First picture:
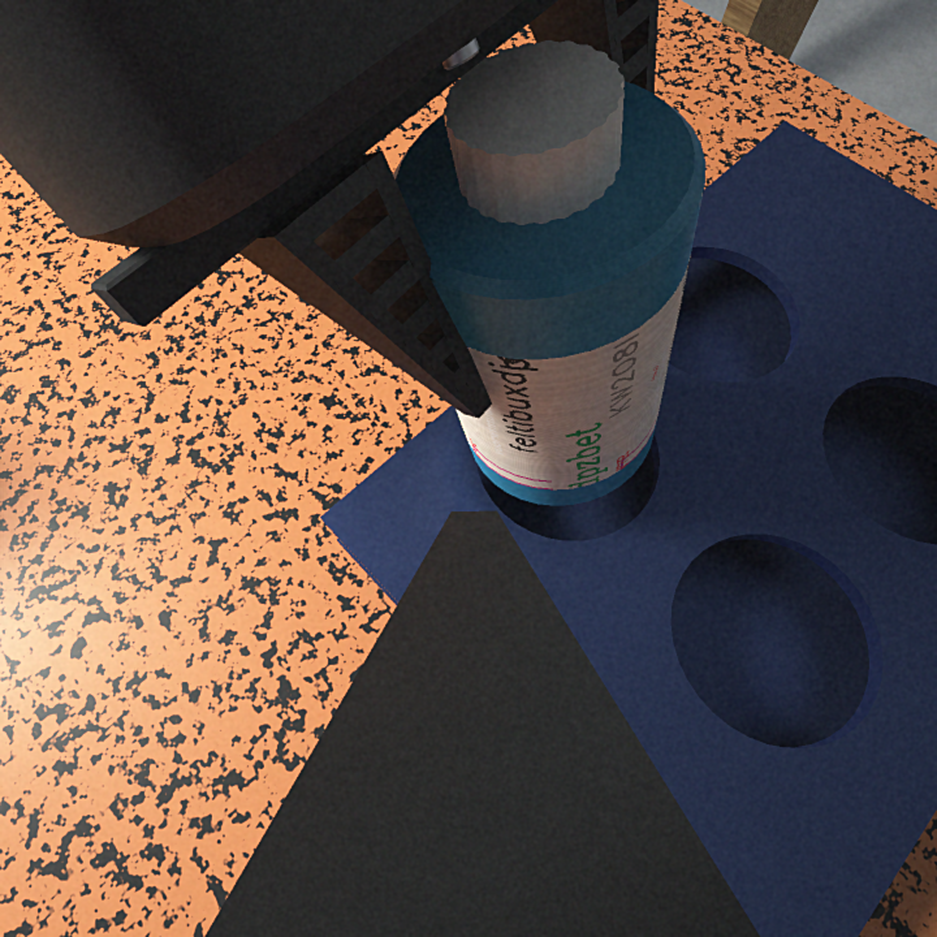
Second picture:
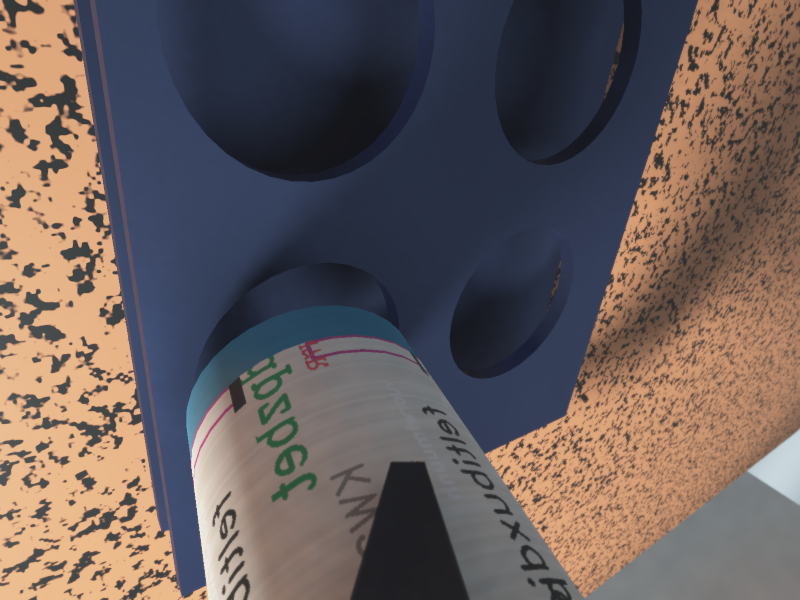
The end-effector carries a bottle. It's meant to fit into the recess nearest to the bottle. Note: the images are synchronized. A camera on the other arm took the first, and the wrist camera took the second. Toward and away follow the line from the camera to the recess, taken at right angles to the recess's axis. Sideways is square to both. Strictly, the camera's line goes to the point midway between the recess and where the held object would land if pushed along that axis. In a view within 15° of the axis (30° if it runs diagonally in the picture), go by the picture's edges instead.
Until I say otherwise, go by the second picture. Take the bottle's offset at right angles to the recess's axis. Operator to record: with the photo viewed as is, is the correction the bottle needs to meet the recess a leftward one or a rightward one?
Rightward

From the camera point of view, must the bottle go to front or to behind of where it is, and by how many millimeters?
To behind, 3 mm

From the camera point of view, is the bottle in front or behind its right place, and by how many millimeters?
In front, 3 mm

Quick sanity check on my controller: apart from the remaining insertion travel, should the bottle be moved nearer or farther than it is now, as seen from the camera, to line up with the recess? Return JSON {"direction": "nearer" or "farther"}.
{"direction": "farther"}

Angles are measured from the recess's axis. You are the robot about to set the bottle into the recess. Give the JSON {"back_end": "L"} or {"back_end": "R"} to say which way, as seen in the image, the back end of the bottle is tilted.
{"back_end": "L"}
